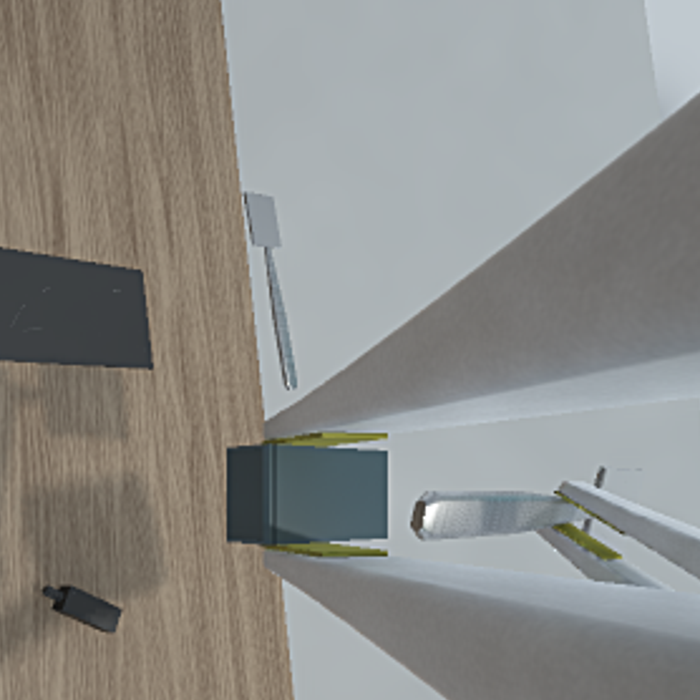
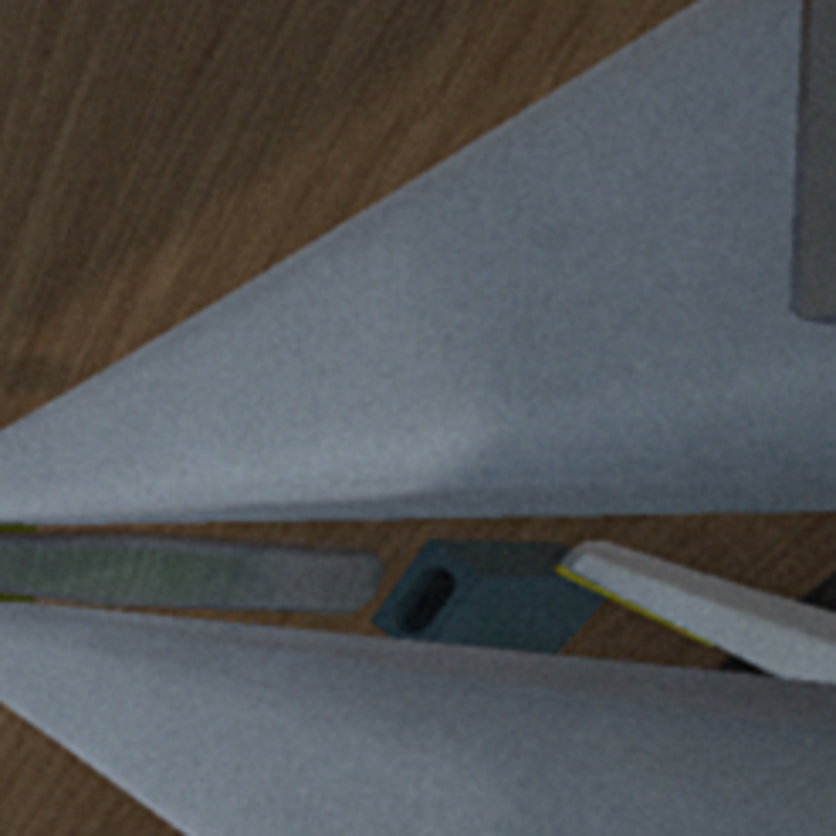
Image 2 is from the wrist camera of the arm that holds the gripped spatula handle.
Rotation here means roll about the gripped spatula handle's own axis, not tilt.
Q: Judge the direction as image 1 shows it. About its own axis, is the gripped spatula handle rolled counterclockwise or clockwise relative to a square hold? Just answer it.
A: counterclockwise

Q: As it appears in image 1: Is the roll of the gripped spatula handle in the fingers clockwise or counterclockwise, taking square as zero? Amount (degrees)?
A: counterclockwise, 20°

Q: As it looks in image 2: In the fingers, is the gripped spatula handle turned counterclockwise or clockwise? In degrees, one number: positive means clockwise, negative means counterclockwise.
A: 20

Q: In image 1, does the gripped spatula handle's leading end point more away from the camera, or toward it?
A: toward
